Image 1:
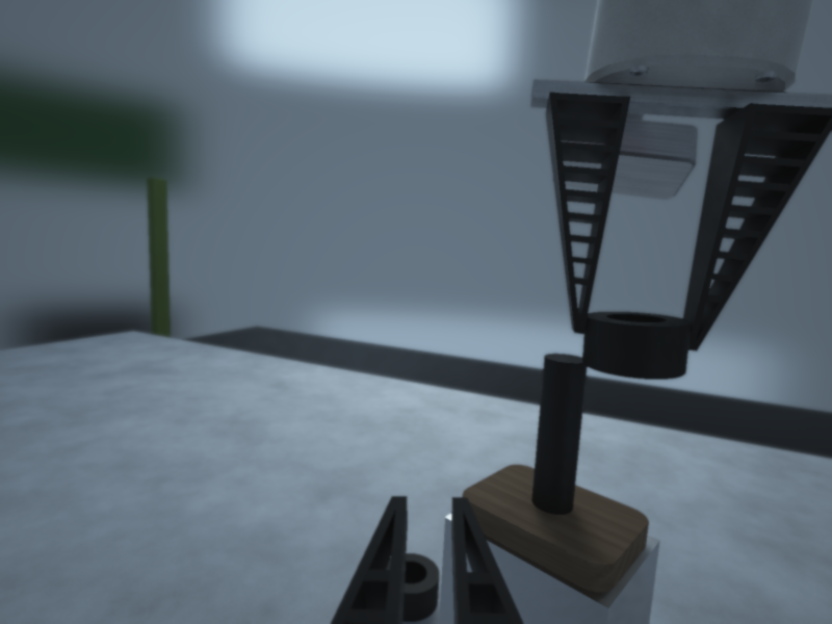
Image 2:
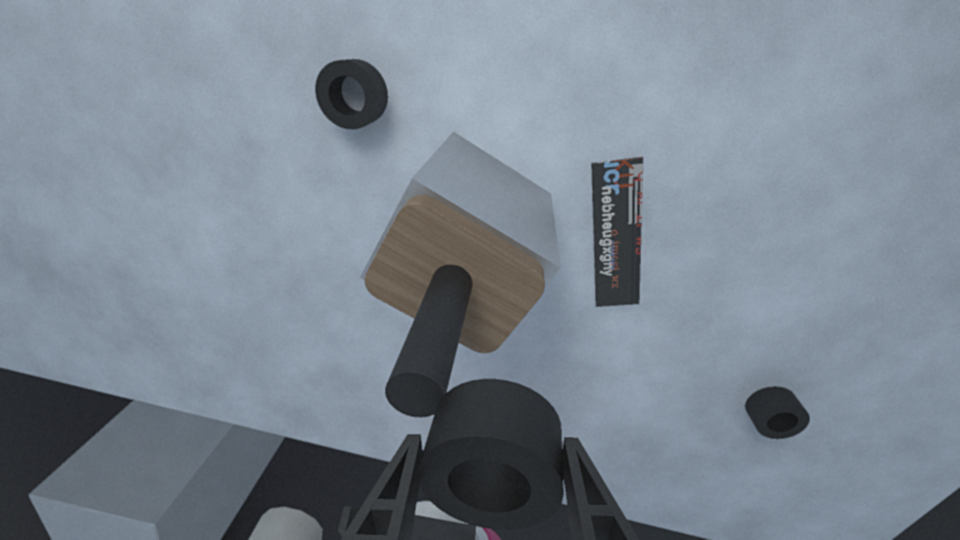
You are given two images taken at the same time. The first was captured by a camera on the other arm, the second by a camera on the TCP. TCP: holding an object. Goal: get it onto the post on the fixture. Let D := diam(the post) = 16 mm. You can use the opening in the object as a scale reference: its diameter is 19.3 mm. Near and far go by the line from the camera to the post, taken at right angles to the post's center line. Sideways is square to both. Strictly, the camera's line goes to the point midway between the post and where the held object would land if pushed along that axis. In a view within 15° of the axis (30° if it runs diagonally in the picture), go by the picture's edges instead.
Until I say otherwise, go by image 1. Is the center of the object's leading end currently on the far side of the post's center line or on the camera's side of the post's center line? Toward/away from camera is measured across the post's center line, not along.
camera's side

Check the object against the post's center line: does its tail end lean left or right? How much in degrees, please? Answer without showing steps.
1.8 degrees left

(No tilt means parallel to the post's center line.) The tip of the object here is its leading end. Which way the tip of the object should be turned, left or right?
It should be turned to the left.
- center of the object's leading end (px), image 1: [632, 366]
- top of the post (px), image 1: [565, 358]
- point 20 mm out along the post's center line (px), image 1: [570, 306]
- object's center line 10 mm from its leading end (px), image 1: [634, 338]
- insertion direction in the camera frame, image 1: [-0.05, 0.99, 0.14]
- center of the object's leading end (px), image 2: [497, 425]
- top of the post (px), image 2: [414, 395]
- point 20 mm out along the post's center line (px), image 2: [392, 462]
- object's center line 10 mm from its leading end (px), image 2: [492, 458]
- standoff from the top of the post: 0.8 mm
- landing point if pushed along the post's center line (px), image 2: [497, 423]
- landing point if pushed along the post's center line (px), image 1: [631, 368]
